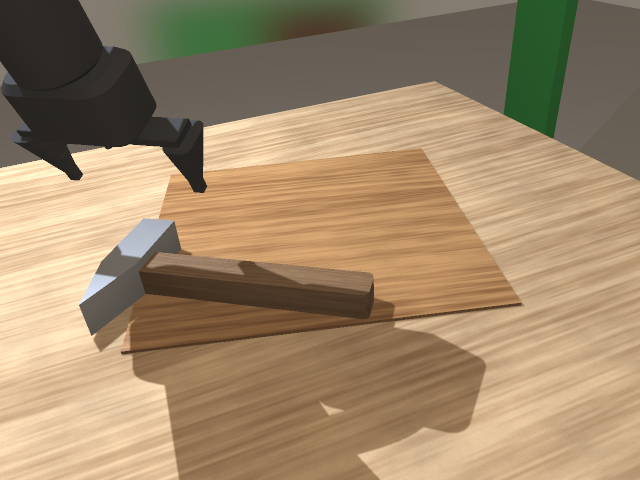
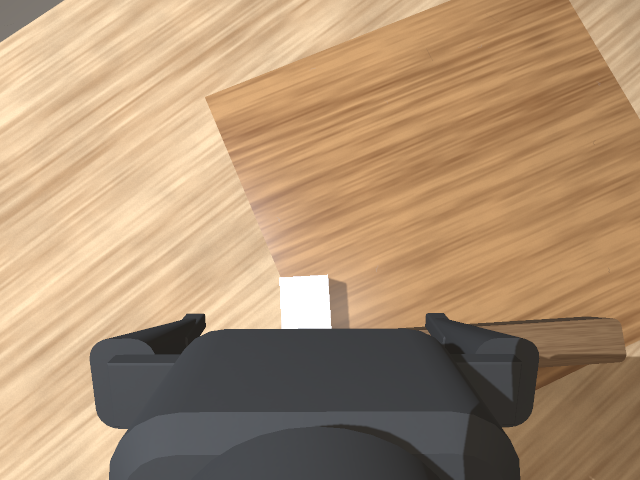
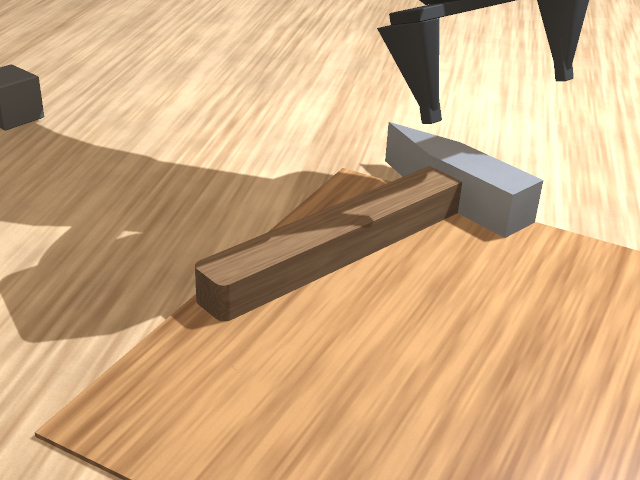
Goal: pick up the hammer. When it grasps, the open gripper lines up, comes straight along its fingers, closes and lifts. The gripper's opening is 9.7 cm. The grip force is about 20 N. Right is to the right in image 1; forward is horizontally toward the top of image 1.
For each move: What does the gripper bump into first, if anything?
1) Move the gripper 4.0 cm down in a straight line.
Nothing
